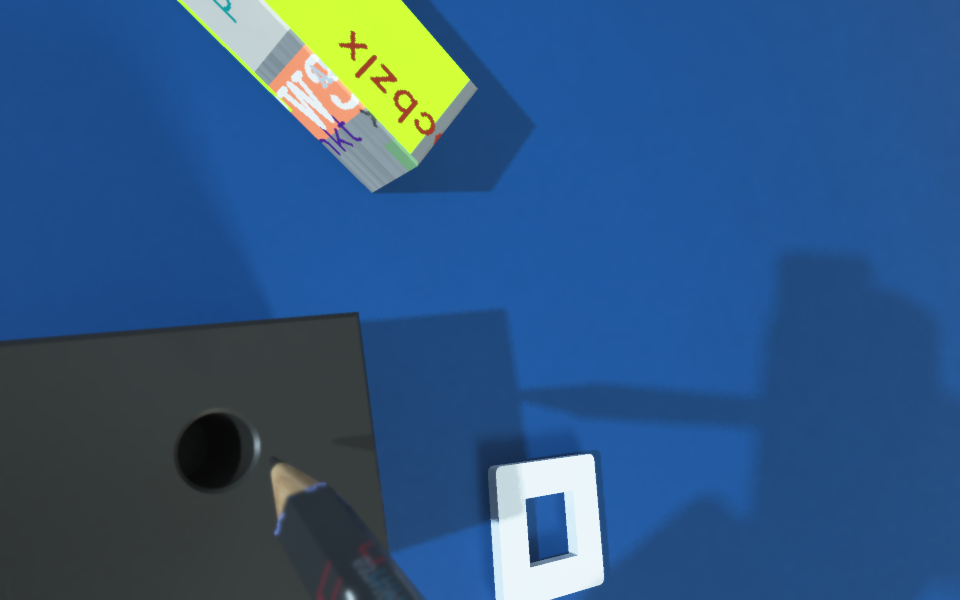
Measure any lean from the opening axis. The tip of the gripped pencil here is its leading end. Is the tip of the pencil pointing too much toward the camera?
No
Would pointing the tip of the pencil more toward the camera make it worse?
No
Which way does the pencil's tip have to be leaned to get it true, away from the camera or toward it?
Toward
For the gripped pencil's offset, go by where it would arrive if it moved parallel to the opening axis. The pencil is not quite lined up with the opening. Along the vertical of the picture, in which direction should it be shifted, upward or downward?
Upward
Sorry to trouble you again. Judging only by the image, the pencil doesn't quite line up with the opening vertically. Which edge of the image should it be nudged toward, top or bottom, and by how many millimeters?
Top, 0.8 mm
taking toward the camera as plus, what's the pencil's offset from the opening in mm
-6.4 mm
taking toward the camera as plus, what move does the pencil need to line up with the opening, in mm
+6.4 mm
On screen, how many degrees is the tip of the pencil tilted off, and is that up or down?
20°, up
